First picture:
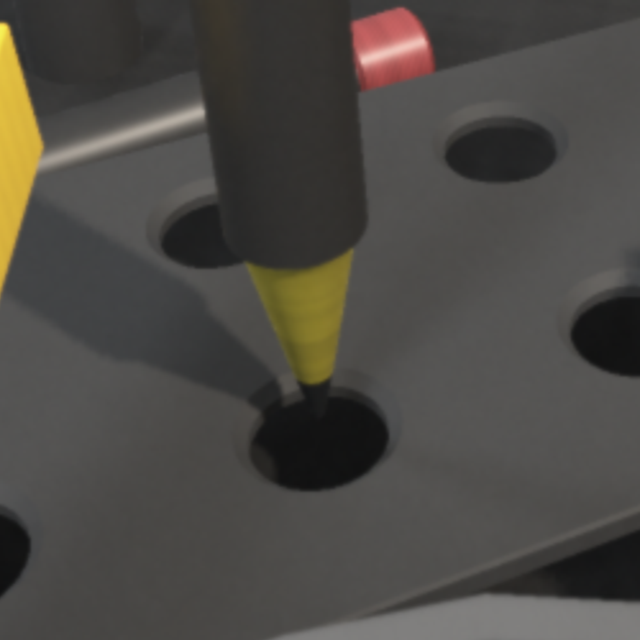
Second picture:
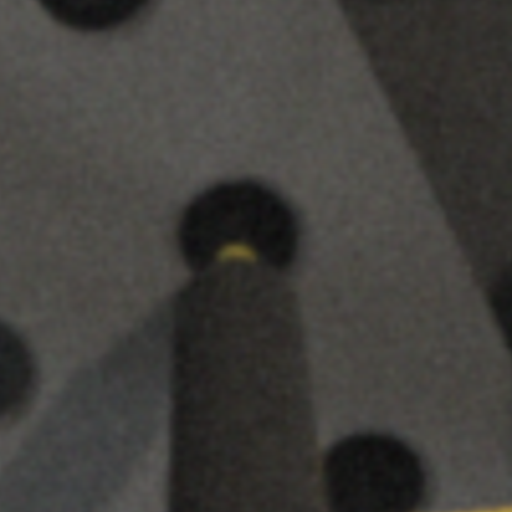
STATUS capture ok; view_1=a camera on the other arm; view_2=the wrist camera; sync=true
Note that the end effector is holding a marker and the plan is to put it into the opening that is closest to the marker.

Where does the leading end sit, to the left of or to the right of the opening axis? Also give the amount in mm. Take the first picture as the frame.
Right, 0.2 mm
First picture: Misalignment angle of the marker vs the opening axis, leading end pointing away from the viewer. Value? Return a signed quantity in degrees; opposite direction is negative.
0
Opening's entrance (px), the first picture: [317, 426]
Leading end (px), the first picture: [318, 413]
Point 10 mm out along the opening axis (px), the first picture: [308, 354]
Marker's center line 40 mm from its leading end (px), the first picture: [279, 82]
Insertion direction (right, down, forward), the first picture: [0.02, 0.82, 0.57]
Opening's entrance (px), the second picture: [237, 242]
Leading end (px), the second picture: [234, 244]
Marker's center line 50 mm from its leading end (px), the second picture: [242, 410]
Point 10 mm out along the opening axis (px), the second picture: [239, 269]
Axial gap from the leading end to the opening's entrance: 1.5 mm
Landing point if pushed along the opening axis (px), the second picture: [234, 240]
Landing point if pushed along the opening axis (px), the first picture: [319, 423]
